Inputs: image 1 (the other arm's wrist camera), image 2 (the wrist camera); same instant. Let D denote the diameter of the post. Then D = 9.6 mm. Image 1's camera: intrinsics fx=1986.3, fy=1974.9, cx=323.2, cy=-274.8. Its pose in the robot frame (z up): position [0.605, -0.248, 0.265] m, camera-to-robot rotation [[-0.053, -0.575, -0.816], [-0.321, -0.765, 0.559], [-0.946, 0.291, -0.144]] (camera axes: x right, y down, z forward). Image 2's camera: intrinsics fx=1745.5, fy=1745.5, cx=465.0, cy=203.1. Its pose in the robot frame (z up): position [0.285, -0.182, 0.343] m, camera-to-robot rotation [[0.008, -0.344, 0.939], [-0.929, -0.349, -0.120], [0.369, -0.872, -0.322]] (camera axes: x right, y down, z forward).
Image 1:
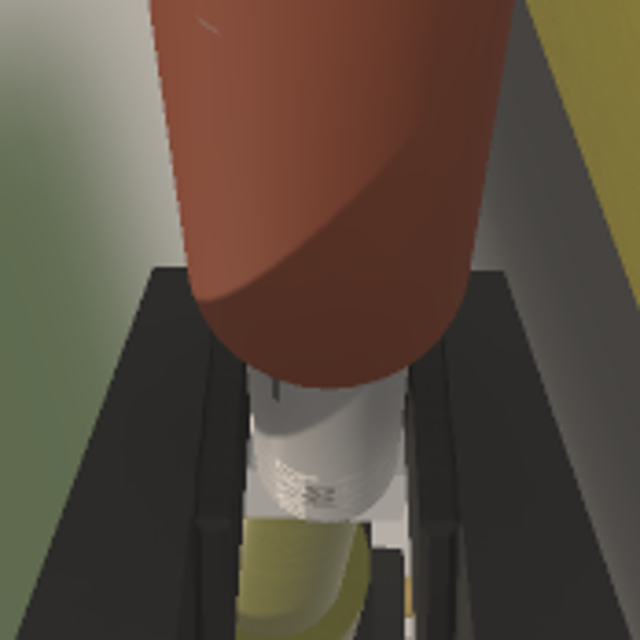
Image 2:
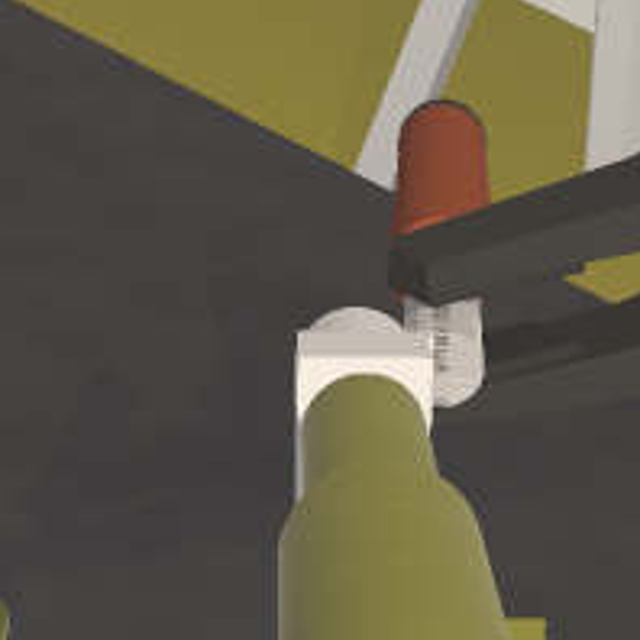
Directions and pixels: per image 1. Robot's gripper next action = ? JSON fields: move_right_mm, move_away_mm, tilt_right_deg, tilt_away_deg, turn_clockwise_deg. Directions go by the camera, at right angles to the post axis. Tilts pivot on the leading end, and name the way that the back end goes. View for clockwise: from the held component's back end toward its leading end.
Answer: {"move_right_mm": 0.5, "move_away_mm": -10.2, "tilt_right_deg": 5, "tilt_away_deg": 5, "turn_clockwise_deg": 0}
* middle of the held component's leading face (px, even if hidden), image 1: (319, 304)
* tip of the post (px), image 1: (326, 448)
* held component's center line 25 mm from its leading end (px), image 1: (294, 441)
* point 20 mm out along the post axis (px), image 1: (325, 527)
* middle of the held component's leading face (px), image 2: (354, 365)
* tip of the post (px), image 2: (442, 368)
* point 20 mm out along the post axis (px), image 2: (443, 440)
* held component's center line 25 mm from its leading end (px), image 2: (365, 440)
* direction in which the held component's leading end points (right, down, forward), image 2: [-0.10, -0.22, 0.97]
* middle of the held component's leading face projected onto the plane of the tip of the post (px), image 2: (355, 360)
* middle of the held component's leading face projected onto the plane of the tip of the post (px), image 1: (319, 298)

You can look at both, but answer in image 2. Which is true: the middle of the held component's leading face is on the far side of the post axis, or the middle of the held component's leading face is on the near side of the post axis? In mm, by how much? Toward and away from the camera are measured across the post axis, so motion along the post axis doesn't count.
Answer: 0.3 mm to the near side

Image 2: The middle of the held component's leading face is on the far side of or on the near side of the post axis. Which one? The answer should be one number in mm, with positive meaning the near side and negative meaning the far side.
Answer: +0.3

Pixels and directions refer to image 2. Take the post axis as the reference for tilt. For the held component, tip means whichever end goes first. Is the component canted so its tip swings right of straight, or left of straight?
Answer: Left

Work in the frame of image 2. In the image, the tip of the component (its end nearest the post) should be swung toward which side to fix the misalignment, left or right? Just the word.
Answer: right
